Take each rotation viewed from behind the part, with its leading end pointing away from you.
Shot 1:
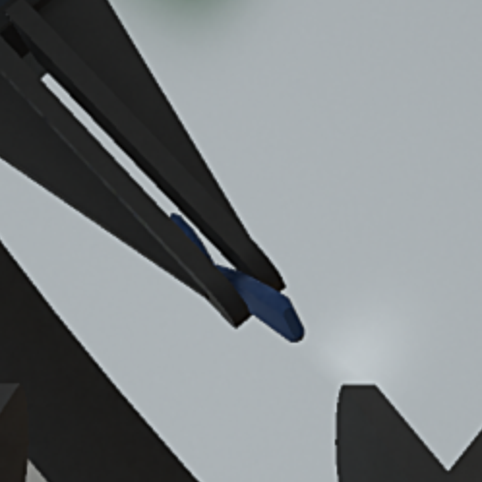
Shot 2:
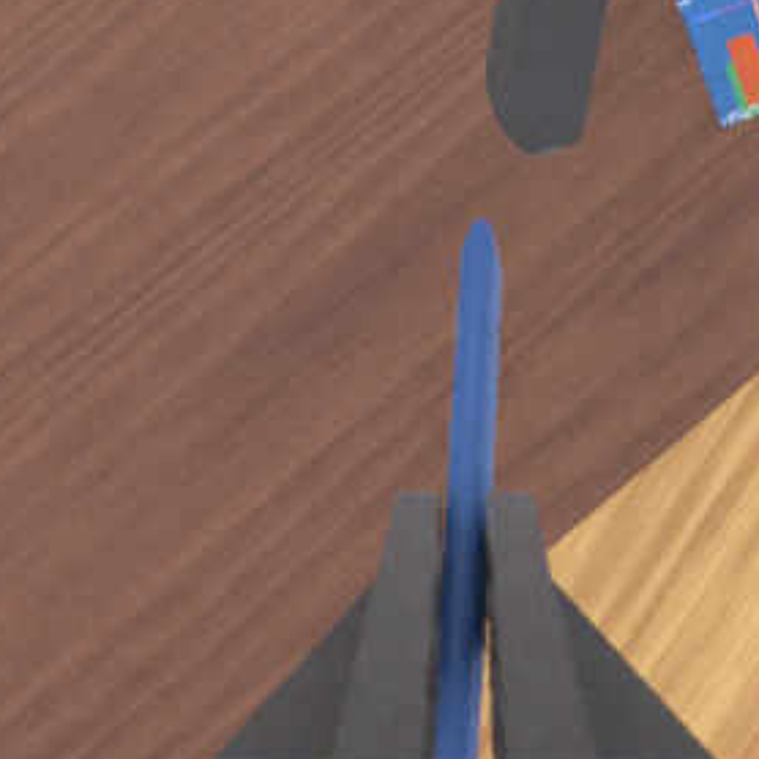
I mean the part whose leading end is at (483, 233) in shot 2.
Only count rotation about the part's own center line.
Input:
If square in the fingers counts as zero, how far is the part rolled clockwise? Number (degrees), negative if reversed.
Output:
-12
